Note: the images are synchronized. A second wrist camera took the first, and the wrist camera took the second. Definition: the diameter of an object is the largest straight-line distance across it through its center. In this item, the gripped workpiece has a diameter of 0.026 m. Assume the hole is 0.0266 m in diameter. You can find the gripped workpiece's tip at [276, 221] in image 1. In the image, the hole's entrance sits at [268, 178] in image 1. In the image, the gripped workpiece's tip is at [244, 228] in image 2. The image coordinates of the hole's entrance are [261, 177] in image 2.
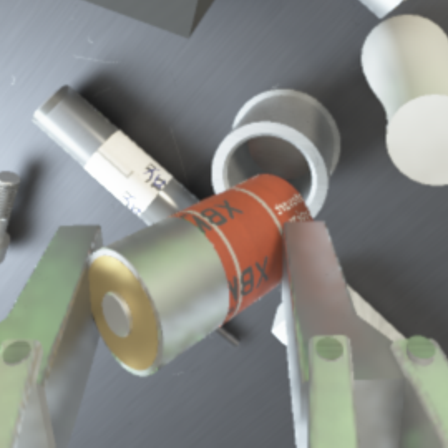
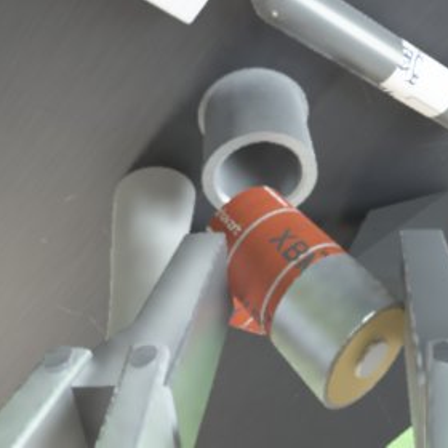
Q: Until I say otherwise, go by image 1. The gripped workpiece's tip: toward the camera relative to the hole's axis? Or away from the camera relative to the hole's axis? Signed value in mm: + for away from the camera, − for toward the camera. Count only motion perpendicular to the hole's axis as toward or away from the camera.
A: 0
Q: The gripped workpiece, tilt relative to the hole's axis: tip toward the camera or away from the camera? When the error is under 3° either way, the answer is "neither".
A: Toward
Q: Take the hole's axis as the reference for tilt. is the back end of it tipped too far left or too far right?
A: left
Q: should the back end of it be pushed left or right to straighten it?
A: right
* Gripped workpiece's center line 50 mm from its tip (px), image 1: [120, 312]
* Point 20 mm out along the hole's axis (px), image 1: [255, 206]
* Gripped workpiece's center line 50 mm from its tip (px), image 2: [369, 356]
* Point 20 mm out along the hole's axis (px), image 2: [266, 225]
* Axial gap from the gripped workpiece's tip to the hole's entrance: 22 mm
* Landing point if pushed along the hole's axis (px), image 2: [240, 174]
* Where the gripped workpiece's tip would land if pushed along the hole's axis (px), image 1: [287, 188]
